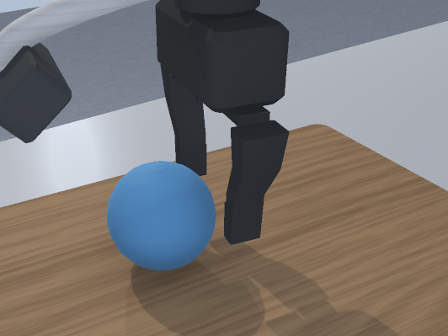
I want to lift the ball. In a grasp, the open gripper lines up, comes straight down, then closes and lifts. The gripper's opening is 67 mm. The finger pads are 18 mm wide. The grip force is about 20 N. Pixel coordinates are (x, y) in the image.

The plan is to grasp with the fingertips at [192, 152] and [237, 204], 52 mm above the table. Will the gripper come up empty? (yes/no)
yes
